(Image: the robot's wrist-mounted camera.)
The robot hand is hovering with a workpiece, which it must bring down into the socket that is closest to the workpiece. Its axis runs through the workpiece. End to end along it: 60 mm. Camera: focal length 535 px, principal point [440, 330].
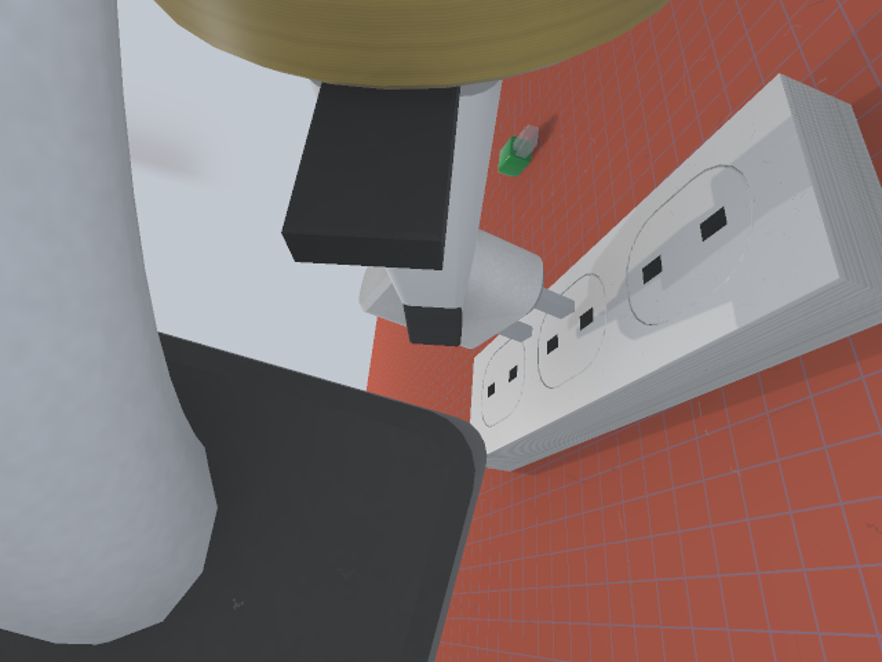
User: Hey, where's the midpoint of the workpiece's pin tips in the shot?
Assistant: [547, 323]
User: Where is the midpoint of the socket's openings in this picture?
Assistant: [568, 332]
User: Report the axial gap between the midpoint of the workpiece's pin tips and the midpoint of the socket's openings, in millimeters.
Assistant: 10 mm
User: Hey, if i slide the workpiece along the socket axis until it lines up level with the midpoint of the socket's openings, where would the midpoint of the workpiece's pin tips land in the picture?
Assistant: [572, 329]
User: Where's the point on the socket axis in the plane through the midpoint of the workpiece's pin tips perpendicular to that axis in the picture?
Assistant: [543, 326]
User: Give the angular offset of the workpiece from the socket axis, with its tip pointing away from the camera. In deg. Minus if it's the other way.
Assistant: +6.4
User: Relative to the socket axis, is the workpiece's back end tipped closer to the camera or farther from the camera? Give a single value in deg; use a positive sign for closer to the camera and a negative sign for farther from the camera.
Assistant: +6.4
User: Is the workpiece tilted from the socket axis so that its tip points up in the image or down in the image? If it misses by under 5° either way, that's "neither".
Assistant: down
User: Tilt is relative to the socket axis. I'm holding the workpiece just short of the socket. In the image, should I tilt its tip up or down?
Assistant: Up
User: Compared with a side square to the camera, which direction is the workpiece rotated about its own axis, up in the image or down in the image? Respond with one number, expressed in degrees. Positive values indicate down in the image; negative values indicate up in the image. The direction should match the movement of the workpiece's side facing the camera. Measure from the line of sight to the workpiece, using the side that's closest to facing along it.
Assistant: -35.0
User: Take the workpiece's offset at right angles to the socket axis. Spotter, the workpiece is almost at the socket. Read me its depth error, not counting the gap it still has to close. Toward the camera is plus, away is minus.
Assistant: +2 mm
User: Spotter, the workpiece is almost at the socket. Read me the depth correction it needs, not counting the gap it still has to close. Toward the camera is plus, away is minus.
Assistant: -2 mm
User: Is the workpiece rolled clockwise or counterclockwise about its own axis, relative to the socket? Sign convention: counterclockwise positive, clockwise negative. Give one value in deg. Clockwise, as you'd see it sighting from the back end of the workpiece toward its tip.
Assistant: 0.0
